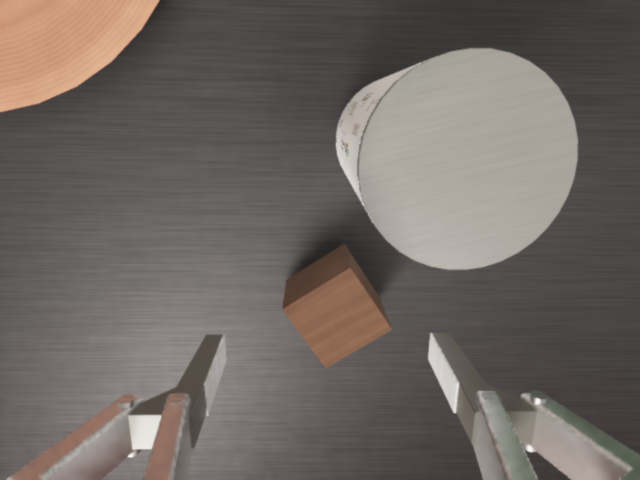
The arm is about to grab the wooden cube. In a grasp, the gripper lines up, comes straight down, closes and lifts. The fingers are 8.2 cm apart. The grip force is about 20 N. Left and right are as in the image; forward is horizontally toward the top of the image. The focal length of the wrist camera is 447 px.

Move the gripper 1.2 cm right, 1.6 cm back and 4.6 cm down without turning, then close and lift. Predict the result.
The fingers miss it, and close on air.
